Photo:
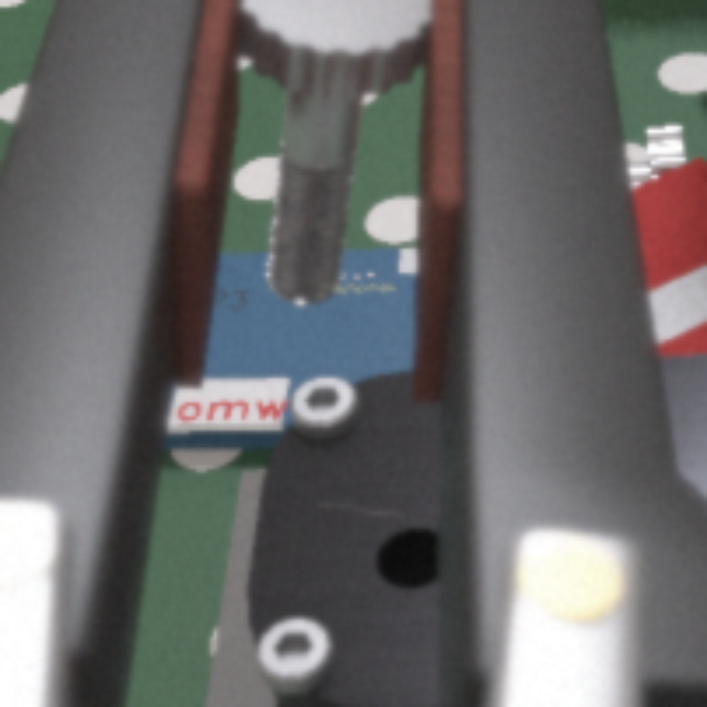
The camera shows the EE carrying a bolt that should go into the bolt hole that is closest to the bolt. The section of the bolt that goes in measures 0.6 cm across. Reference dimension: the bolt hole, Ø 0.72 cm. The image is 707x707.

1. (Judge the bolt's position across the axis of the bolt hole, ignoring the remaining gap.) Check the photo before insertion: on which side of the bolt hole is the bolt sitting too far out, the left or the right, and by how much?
The left, 4.7 mm
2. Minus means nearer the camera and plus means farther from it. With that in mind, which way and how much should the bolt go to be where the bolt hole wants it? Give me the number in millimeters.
+2.4 mm
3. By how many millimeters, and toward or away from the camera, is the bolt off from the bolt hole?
2.4 mm toward the camera.
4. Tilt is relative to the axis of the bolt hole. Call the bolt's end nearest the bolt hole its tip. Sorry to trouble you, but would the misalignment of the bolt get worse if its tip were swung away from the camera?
Yes
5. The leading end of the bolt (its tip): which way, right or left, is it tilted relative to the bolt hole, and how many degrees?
Left, 13°
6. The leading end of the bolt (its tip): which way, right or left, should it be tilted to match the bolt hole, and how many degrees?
Right, 13°
